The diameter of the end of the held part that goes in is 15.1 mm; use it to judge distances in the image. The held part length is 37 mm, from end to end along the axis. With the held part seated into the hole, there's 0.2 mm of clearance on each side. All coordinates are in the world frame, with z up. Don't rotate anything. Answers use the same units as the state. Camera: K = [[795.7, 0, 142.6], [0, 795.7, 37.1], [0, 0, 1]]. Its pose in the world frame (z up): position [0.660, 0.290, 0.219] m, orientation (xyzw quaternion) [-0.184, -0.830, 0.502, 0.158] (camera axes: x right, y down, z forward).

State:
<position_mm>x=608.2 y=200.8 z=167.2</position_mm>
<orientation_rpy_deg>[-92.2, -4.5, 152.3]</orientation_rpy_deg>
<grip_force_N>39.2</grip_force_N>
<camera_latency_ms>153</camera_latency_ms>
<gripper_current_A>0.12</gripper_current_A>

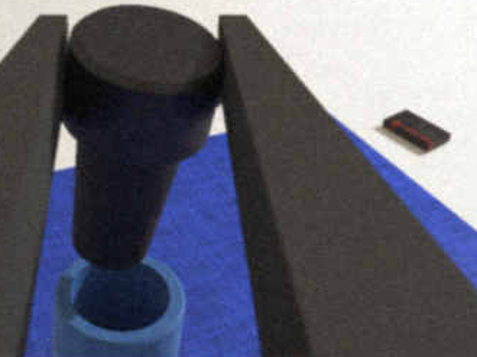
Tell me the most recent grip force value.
39.2 N
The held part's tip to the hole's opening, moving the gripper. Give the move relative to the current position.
x=0.1 y=4.6 z=-6.7
